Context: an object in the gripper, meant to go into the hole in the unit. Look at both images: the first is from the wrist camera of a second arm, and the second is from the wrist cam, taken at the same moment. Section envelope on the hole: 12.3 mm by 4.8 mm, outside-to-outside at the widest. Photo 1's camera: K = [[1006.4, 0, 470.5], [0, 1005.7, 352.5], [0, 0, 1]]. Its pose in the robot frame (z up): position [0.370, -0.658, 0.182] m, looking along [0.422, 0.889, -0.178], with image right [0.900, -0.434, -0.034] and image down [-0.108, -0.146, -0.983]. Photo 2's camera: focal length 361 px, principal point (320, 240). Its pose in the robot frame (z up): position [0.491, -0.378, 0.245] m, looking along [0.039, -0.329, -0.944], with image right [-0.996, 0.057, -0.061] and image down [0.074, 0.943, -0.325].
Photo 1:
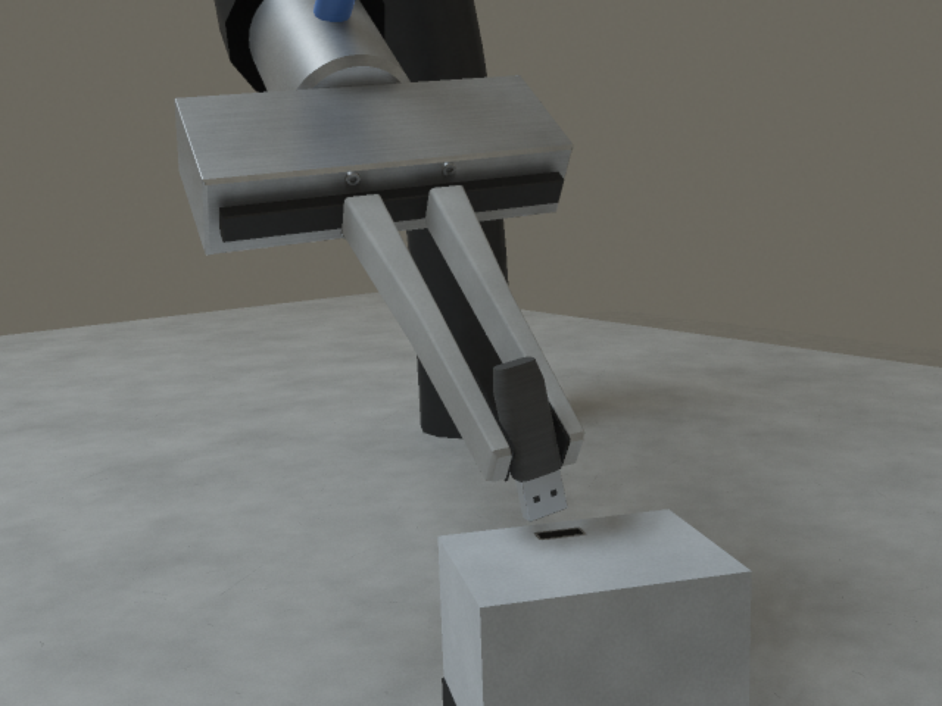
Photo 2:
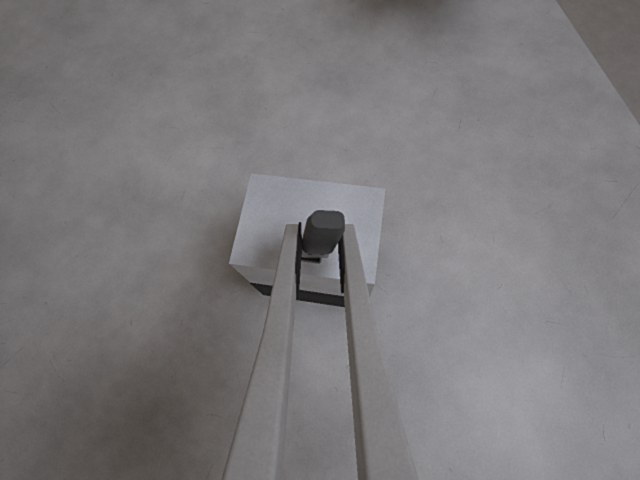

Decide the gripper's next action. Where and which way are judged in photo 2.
Swing the object's rear end 9 degrees left and 4 degrees away from the camera, pivoting on its tip. Roll it 9 degrees clockwise, as seen from its rear end. Shift the object 4 mm left and 2 mm away from the camera. Then guide it straight in.
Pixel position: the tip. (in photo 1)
(545, 513)
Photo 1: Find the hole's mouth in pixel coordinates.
(560, 533)
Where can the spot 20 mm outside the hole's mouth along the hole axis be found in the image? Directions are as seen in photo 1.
(558, 464)
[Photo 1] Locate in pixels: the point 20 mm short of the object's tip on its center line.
(531, 445)
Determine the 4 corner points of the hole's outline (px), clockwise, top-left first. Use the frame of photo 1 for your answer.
(536, 533), (578, 528), (584, 534), (541, 539)
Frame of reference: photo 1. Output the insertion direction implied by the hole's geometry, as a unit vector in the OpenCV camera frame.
[0.03, 0.98, 0.18]
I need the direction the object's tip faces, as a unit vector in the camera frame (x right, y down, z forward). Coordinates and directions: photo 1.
[0.21, 0.95, 0.22]
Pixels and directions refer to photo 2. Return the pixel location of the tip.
(314, 252)
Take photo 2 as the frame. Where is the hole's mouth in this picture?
(307, 255)
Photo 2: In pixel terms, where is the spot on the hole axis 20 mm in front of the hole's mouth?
(302, 242)
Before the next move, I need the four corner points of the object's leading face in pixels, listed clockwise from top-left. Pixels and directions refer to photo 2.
(301, 247), (327, 248), (327, 258), (301, 257)
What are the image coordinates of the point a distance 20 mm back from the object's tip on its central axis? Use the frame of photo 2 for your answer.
(320, 239)
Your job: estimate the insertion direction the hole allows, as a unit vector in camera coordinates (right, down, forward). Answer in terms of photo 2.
[0.06, 0.33, 0.94]
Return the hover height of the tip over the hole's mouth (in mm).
6
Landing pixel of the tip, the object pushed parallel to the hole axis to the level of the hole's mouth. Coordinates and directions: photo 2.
(315, 256)
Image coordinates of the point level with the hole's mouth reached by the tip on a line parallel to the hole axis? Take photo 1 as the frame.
(546, 535)
